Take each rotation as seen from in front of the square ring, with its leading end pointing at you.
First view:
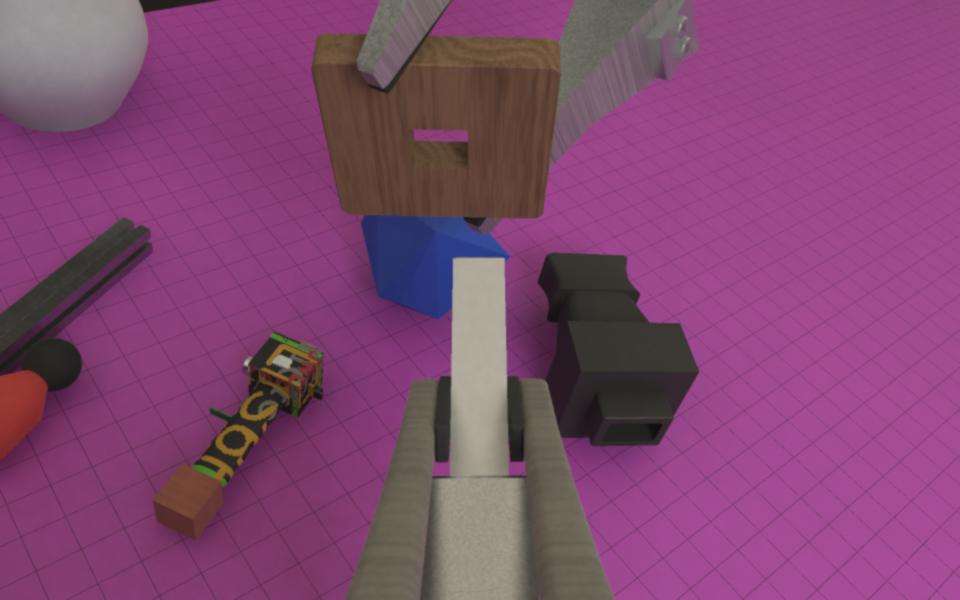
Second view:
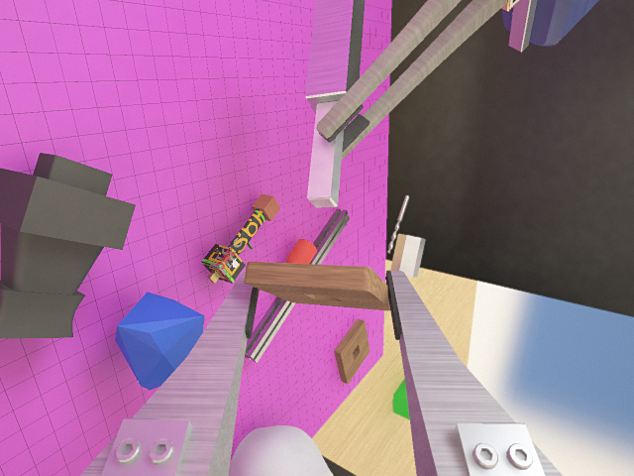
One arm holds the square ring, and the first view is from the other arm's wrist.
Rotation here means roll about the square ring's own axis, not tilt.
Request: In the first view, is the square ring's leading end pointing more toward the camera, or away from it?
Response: toward
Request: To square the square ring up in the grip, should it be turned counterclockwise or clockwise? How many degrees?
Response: counterclockwise, 19°
